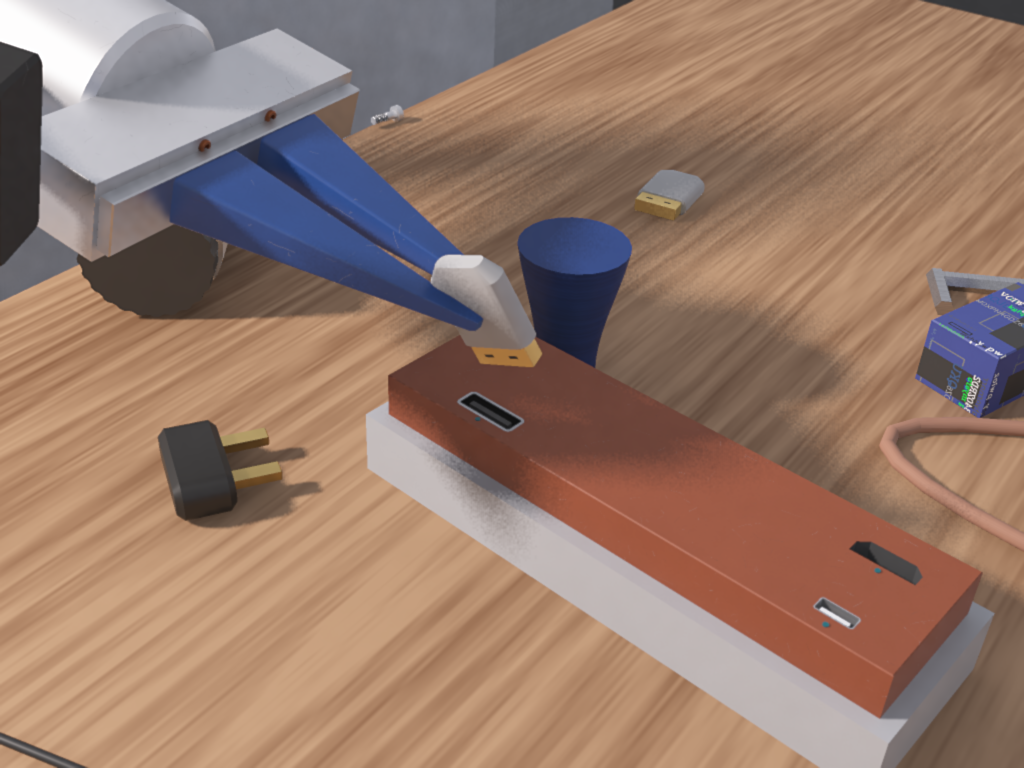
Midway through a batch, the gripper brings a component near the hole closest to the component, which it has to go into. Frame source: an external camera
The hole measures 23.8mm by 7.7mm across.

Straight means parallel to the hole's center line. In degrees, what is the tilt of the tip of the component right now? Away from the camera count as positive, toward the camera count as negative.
+4°
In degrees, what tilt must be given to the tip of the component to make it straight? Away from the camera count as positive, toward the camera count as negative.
-4°
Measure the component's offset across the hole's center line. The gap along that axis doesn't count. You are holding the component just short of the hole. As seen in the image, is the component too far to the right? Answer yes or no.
Yes
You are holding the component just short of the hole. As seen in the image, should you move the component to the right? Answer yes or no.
No
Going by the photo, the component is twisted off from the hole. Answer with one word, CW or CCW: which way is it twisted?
CCW
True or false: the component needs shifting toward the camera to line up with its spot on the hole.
False
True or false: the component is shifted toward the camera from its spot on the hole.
True
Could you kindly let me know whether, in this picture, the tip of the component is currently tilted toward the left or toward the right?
The tip is tilted toward the right.
